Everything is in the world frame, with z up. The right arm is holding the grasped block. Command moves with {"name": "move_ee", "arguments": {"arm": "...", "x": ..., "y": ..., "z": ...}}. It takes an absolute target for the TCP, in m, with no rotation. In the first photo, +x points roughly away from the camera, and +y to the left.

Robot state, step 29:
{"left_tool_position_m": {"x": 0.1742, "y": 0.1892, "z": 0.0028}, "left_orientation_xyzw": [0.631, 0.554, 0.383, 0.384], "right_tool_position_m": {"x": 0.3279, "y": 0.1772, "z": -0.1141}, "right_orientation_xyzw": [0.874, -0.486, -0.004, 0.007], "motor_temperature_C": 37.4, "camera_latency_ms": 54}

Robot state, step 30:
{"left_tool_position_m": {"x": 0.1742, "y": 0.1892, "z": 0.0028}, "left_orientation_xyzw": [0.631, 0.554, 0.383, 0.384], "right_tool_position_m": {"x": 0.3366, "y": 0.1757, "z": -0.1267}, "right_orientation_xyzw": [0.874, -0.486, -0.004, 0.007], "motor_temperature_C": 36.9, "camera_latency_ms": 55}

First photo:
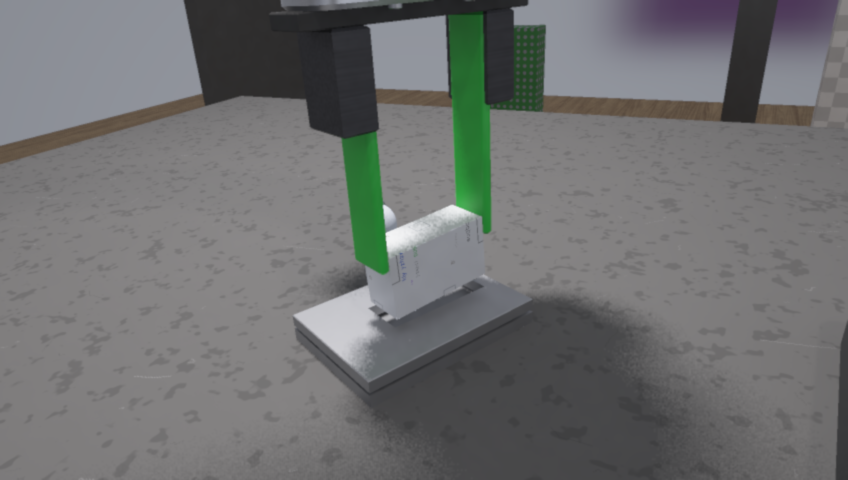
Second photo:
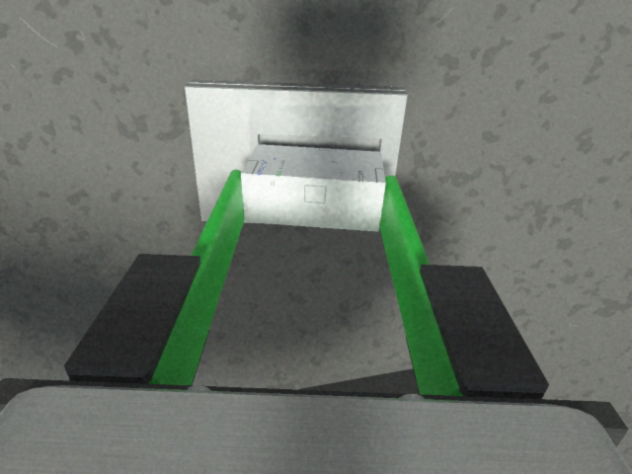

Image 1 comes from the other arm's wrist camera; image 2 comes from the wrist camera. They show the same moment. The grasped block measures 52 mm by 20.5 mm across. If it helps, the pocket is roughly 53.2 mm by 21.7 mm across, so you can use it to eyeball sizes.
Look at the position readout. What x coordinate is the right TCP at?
0.3366
